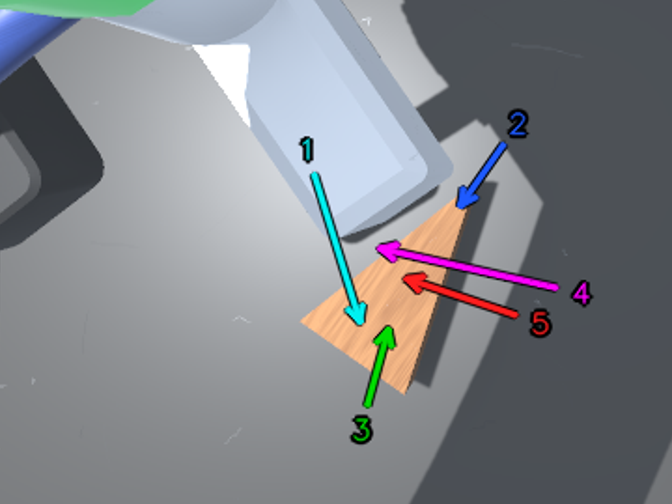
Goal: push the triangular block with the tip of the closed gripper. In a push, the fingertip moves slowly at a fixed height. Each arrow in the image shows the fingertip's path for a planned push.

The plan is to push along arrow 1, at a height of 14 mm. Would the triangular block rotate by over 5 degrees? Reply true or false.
true

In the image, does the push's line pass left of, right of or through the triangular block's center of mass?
Left of it

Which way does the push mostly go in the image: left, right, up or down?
down
